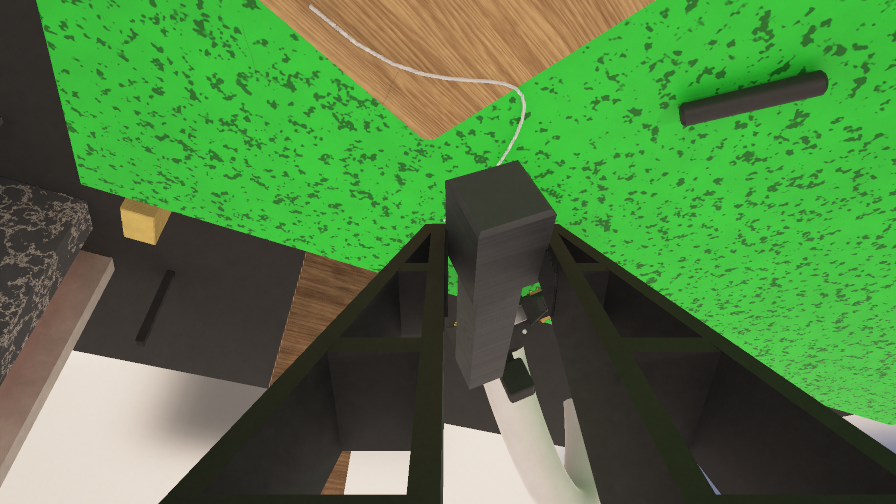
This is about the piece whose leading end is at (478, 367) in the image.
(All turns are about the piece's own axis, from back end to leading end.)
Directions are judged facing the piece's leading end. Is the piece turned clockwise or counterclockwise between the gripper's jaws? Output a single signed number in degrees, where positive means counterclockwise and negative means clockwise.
-22
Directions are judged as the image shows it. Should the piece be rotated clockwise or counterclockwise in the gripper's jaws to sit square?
clockwise
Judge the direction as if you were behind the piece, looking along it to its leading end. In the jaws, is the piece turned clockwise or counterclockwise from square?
counterclockwise
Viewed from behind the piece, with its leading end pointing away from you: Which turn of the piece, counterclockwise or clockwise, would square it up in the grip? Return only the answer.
clockwise
